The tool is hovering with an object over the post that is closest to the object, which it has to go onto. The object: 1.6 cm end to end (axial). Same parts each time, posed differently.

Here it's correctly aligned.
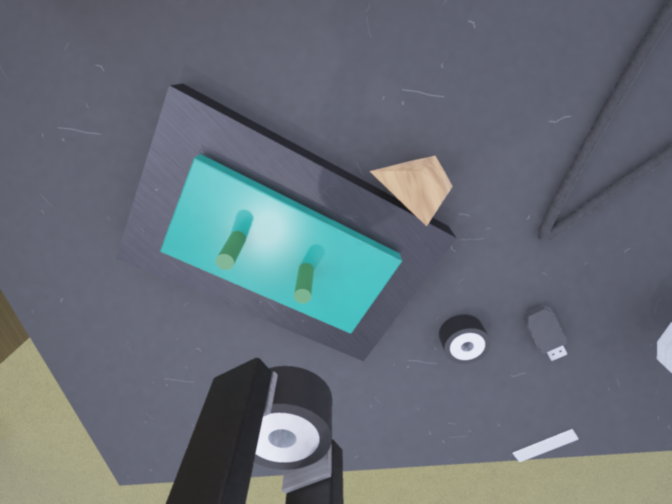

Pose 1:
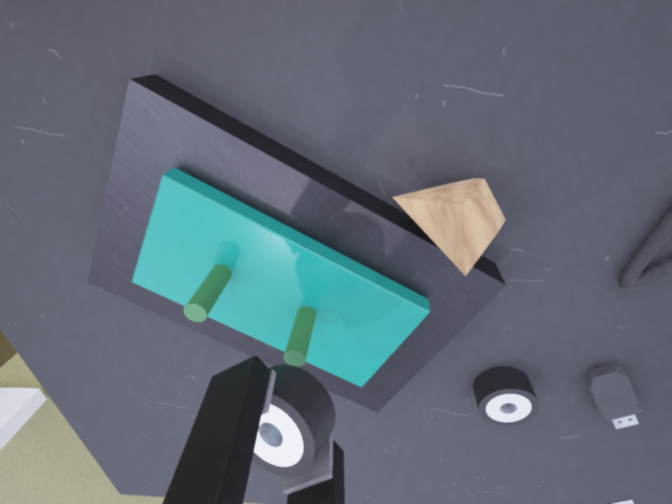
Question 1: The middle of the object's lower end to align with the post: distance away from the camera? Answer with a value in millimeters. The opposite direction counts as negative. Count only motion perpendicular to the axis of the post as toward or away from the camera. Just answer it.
-2
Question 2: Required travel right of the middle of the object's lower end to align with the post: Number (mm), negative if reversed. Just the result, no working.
-5
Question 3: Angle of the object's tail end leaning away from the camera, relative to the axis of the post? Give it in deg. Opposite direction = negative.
-9
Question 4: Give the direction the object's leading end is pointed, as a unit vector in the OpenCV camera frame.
[0.40, -0.26, 0.88]

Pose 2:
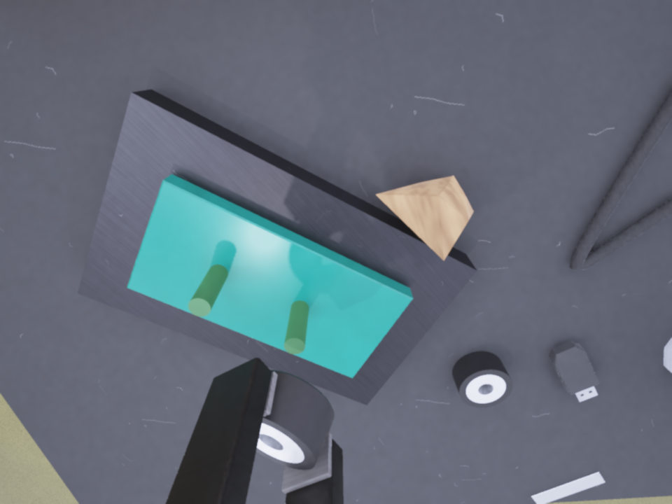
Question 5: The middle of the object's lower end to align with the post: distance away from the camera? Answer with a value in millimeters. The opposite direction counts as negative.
2
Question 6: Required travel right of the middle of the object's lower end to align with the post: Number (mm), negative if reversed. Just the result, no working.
-2
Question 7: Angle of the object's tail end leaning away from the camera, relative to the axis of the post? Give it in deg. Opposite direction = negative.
16
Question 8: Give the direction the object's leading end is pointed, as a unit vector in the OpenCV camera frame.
[0.37, -0.59, 0.72]

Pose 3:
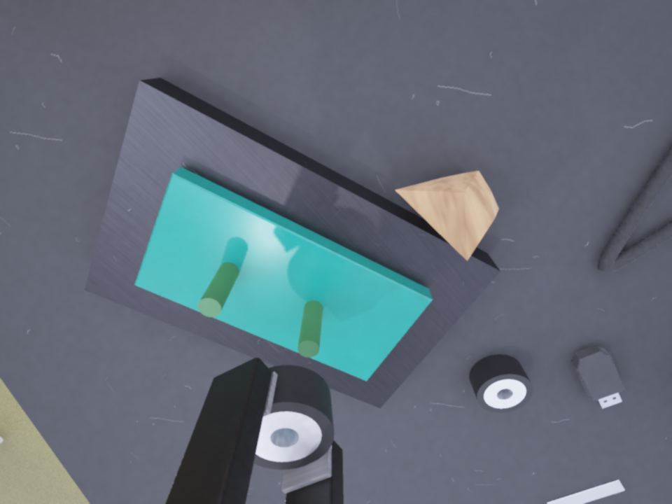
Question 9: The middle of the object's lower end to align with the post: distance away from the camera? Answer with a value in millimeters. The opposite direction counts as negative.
-4
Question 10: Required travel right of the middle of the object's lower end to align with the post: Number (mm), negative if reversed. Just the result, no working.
6
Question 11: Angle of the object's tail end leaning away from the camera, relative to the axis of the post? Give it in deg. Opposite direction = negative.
-2
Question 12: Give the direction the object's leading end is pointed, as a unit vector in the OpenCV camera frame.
[-0.08, -0.44, 0.89]

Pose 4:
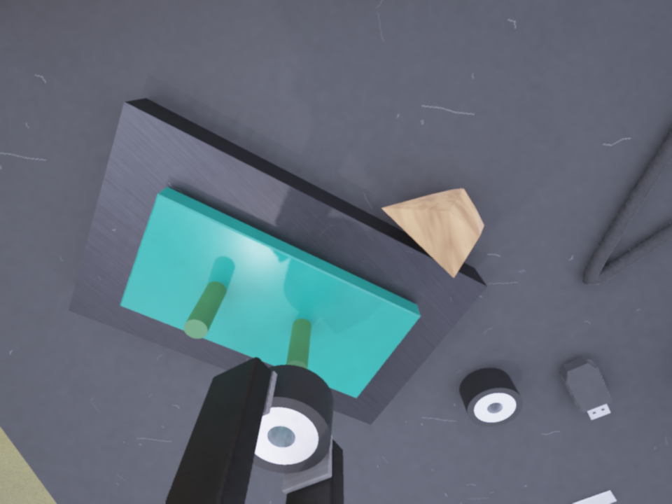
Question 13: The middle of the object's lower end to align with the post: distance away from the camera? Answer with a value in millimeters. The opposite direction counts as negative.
1
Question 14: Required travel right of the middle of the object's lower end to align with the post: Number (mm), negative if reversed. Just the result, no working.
1
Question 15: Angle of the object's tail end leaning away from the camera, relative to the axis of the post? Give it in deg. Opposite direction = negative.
-6
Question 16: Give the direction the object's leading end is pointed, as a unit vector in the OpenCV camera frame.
[0.05, -0.35, 0.94]

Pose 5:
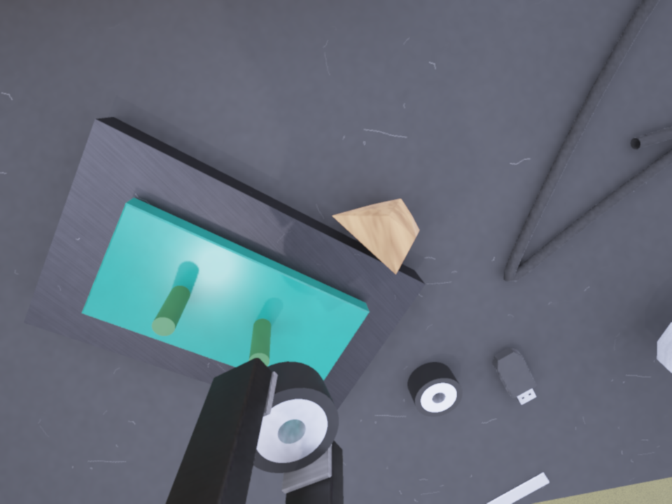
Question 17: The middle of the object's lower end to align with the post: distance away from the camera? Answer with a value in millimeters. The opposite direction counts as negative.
7
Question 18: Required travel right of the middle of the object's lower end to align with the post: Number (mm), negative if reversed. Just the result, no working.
-10
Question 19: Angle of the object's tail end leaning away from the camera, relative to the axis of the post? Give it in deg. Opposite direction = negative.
-7
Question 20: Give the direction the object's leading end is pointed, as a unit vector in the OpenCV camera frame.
[-0.30, -0.26, 0.92]

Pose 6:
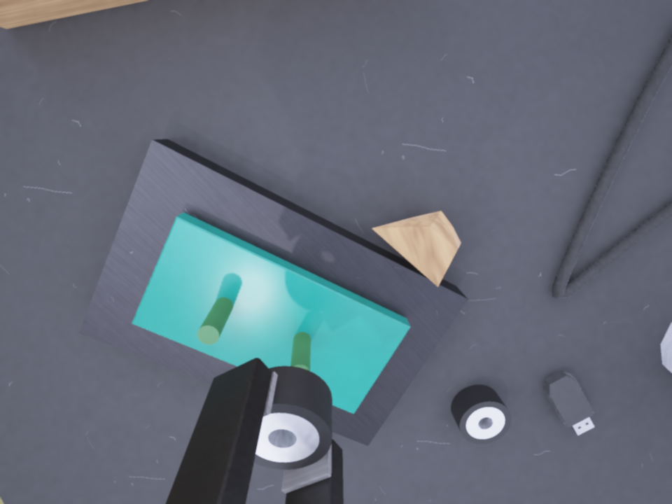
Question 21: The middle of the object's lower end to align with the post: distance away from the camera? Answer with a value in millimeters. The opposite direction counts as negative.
9
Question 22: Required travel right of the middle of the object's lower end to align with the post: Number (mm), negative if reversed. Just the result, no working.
4
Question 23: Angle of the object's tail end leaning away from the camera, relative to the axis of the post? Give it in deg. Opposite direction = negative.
10
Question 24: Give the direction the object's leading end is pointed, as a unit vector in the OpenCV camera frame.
[0.00, -0.46, 0.89]
